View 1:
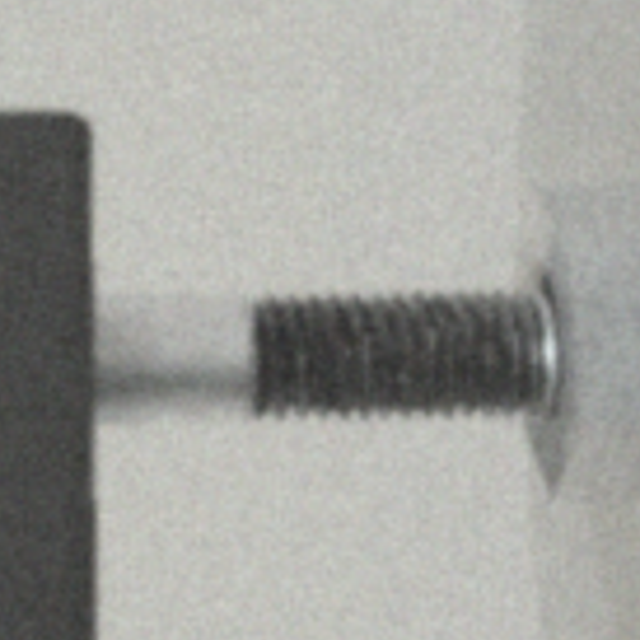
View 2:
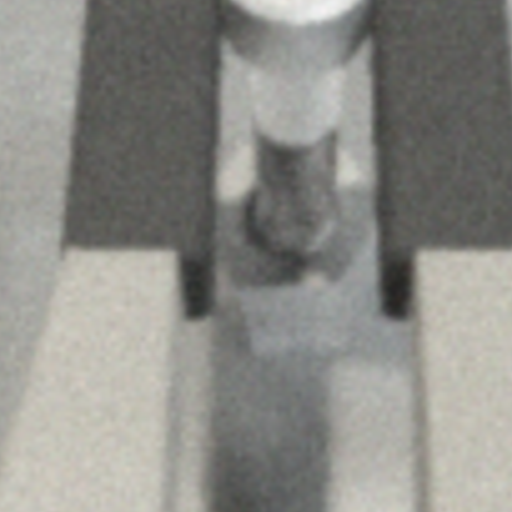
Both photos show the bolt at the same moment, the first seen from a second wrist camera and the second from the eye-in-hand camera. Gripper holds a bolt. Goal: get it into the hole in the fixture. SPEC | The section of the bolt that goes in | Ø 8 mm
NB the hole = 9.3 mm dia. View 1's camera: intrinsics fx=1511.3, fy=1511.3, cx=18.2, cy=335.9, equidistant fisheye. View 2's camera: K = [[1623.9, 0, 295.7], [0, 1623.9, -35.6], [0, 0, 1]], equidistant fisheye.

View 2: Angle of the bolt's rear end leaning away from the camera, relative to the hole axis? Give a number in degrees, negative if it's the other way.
-1

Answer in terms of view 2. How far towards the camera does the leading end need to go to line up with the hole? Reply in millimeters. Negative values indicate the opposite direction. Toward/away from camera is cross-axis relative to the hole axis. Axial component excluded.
-1

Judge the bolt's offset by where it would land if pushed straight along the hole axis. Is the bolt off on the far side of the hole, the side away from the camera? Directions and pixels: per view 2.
No

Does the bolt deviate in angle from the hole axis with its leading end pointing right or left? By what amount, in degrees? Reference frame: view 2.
Left, 6°

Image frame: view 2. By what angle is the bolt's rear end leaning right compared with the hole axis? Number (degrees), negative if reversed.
6

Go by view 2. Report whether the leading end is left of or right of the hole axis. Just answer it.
Right
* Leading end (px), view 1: (540, 354)
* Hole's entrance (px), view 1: (543, 345)
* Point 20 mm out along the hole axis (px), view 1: (224, 366)
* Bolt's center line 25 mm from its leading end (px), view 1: (132, 358)
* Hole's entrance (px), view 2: (287, 213)
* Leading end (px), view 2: (296, 219)
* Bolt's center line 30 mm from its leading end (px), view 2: (296, 27)
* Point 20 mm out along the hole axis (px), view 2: (263, 92)
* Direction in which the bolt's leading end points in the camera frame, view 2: [0.00, 0.66, 0.75]
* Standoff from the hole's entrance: 1 mm
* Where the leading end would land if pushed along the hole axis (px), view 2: (296, 222)
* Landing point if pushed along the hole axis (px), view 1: (548, 353)

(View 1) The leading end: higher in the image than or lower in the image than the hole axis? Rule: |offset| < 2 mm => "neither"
neither

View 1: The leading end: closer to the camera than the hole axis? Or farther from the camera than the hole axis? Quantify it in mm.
Closer, 1 mm

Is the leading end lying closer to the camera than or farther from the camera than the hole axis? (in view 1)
Closer

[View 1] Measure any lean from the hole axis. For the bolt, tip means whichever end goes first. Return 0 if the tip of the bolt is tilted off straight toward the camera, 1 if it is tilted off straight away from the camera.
1

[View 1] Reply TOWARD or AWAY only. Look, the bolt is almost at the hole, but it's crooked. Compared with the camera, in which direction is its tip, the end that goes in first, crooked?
AWAY
